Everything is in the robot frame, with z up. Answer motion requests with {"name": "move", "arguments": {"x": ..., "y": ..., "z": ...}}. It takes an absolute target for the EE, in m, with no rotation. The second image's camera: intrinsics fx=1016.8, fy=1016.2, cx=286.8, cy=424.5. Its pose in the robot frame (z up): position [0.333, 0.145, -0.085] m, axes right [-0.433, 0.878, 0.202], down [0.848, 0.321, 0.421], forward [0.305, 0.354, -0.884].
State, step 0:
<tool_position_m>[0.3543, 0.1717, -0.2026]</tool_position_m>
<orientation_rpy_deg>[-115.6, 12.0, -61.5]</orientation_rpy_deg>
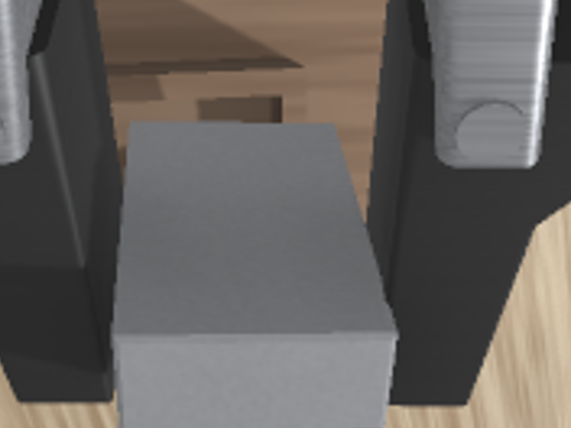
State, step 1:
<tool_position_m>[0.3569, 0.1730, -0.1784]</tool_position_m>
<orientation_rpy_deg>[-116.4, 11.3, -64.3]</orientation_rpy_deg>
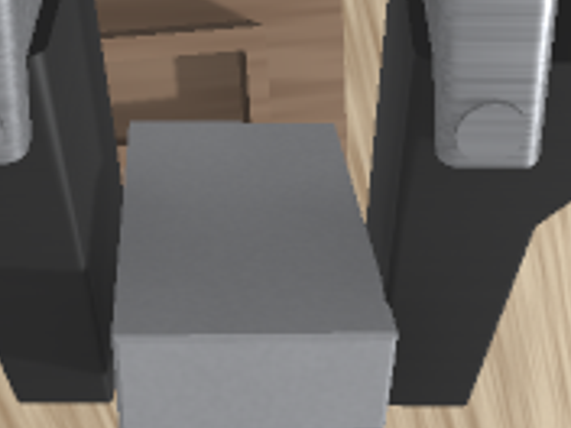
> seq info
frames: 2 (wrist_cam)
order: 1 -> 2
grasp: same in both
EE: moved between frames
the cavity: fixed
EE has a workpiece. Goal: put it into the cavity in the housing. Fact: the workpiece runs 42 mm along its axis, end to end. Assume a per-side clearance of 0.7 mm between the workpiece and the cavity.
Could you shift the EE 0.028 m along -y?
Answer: {"name": "move", "arguments": {"x": 0.3569, "y": 0.1450, "z": -0.1784}}
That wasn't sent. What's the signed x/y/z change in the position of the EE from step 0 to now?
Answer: [0.0026, 0.0013, 0.0242]
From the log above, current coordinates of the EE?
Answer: [0.3569, 0.1730, -0.1784]
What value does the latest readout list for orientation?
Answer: [-116.4, 11.3, -64.3]
